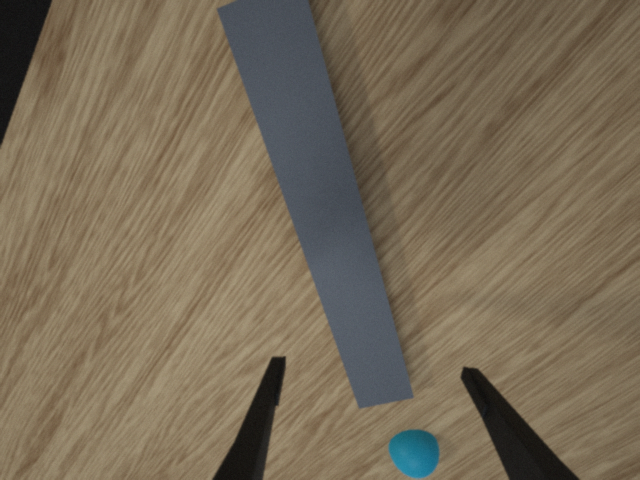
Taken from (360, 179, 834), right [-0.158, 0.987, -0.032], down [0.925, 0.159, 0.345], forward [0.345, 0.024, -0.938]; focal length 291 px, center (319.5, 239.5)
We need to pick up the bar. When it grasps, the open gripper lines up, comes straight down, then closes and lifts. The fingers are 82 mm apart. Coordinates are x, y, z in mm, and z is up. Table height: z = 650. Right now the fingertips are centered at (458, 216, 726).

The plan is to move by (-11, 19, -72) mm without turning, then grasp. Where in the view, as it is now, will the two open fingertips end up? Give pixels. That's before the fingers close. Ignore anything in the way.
(329, 276) and (449, 282)

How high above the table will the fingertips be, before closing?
4 mm

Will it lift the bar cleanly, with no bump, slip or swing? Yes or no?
No

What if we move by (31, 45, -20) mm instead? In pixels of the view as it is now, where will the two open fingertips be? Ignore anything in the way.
(362, 390) and (505, 399)

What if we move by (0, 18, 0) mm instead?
(324, 367) and (499, 377)
